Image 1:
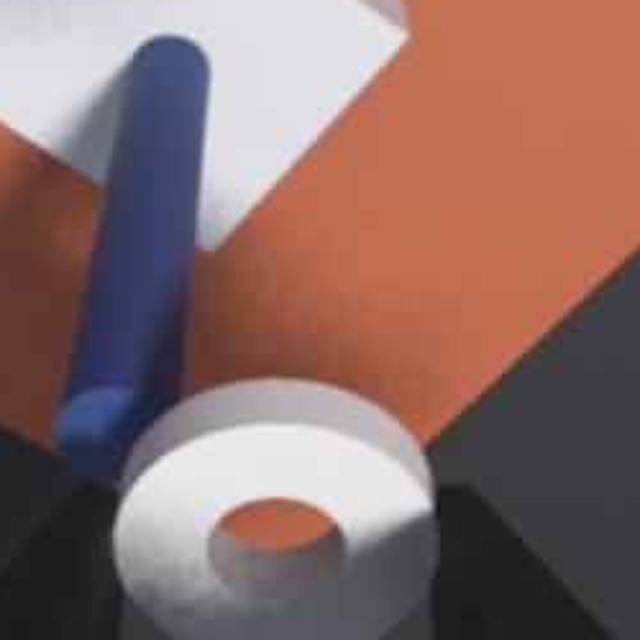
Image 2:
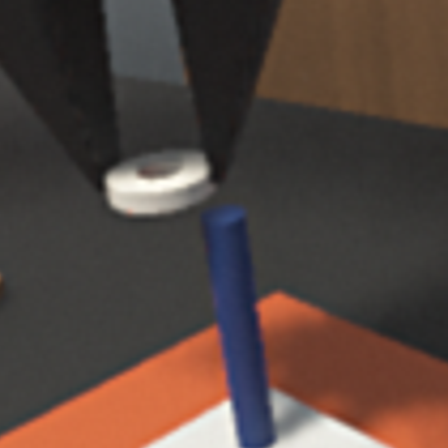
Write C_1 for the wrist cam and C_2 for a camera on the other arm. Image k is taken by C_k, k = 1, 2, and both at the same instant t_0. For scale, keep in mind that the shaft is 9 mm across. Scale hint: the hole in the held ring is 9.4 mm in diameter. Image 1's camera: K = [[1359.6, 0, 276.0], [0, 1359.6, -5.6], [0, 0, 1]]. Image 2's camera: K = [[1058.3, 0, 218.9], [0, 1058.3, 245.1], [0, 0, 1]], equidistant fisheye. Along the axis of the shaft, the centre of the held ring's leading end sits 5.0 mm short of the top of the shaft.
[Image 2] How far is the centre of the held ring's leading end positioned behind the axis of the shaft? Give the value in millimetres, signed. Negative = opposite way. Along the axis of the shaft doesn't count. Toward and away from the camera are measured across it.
4
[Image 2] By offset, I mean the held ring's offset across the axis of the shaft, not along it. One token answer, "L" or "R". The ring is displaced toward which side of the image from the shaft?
L
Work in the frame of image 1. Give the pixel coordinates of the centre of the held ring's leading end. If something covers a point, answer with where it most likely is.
[276, 498]
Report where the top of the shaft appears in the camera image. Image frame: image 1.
[115, 436]
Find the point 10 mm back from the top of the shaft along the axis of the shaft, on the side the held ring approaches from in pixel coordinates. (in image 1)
[99, 545]
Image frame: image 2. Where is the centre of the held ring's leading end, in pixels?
[163, 191]
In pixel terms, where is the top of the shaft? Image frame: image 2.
[222, 214]
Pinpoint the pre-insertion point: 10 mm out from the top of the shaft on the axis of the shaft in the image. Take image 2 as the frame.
[215, 167]
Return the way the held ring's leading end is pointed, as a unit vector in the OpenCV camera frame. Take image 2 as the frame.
[0.14, 0.90, 0.42]
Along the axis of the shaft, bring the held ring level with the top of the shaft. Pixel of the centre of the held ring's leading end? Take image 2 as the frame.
[167, 214]
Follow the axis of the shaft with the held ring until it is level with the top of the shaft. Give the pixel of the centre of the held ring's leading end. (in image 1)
[276, 445]
